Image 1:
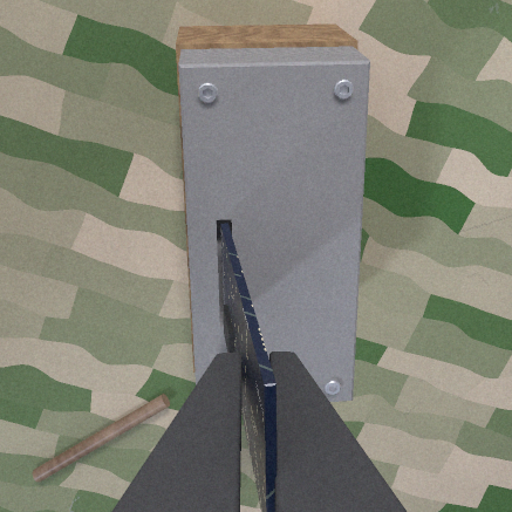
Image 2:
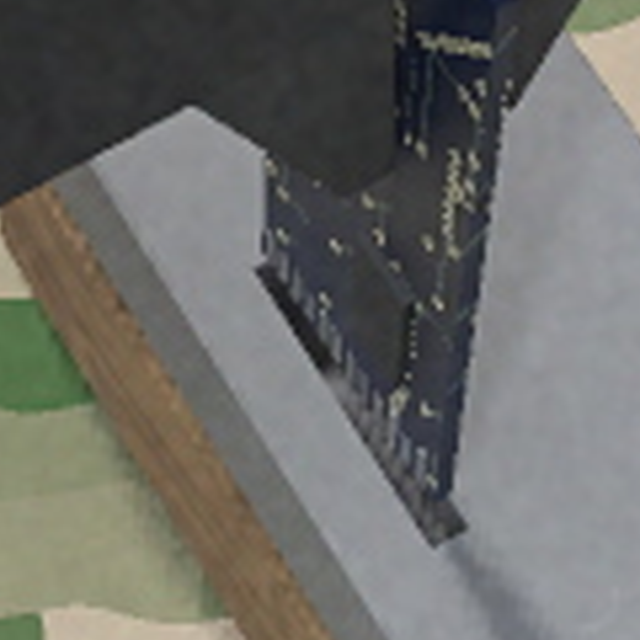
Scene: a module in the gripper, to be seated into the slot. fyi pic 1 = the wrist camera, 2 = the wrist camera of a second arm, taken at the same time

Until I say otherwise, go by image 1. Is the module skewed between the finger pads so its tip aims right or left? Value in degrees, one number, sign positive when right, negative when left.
-8.2
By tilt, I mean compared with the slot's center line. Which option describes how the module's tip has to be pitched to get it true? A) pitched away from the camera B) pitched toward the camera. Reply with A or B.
B
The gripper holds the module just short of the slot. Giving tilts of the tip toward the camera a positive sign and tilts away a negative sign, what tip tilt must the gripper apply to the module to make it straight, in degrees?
+3.7°
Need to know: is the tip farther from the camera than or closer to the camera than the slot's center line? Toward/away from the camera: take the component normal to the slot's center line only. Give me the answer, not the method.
closer
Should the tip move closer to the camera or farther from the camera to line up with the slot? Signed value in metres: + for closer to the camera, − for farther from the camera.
-0.001
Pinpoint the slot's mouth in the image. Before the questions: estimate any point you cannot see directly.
x=225, y=274
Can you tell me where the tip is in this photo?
x=226, y=276
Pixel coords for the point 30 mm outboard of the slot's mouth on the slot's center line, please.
x=231, y=357
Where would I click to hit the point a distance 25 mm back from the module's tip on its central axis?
x=240, y=336
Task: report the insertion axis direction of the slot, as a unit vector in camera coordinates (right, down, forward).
[-0.11, -0.36, 0.93]
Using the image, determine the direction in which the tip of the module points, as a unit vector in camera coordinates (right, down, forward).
[-0.18, -0.29, 0.94]
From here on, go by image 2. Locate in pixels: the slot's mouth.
x=359, y=396
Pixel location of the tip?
x=354, y=372
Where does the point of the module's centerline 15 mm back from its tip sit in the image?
x=364, y=260
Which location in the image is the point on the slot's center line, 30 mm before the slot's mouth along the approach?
x=365, y=198
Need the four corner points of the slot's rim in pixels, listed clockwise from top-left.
x=252, y=268, x=289, y=249, x=469, y=528, x=431, y=549
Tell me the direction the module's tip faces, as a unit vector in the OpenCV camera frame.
[-0.04, 0.47, 0.88]
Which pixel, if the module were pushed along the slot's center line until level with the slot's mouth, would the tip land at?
x=354, y=387
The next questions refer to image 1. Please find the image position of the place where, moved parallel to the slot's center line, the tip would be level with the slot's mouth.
x=225, y=271
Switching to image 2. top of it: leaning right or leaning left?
right
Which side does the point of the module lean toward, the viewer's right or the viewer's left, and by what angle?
The viewer's left, 1.6°
